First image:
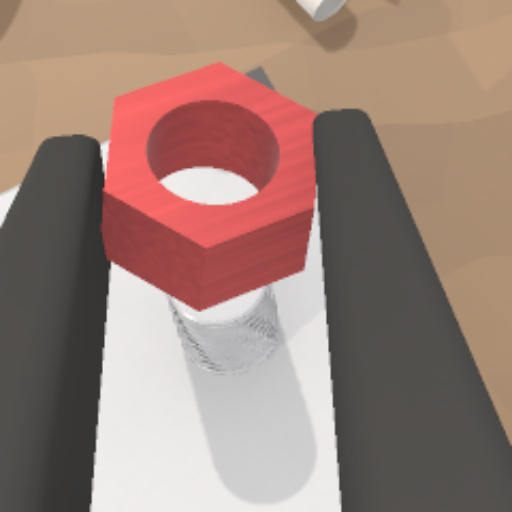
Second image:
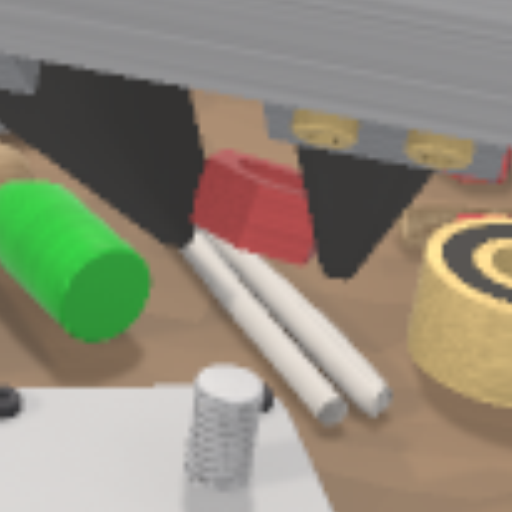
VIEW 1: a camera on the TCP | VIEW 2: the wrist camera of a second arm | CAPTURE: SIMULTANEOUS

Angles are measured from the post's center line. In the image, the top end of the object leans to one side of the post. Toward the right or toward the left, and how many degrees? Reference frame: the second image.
Toward the right, 11°
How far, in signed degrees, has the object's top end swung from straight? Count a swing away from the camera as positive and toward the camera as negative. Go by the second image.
+14°
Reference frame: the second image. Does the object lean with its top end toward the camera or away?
away
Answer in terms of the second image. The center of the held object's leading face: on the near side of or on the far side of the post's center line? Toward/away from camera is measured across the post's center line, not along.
near side
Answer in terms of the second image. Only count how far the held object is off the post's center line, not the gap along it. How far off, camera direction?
4.3 mm too close to the camera.
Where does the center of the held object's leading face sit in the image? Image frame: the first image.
x=205, y=217
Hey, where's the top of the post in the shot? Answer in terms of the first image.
x=216, y=273
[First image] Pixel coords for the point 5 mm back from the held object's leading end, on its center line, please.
x=210, y=179
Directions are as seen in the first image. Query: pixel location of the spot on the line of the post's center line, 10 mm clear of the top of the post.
x=206, y=233
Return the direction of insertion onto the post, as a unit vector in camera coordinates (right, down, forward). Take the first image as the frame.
[0.00, 0.49, 0.87]
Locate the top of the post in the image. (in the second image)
x=229, y=382
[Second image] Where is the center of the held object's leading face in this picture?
x=253, y=238
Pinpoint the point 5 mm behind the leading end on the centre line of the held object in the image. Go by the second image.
x=266, y=201
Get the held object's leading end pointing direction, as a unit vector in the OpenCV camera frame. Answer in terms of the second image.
[-0.32, 0.85, 0.42]
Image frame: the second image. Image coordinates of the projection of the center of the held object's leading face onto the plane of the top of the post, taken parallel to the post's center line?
x=230, y=398
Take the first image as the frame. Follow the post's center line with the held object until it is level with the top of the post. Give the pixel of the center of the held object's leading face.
x=229, y=317
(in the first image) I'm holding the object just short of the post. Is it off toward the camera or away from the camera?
It's off toward the camera.
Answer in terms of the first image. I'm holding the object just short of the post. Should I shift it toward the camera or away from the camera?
I should shift it away from the camera.
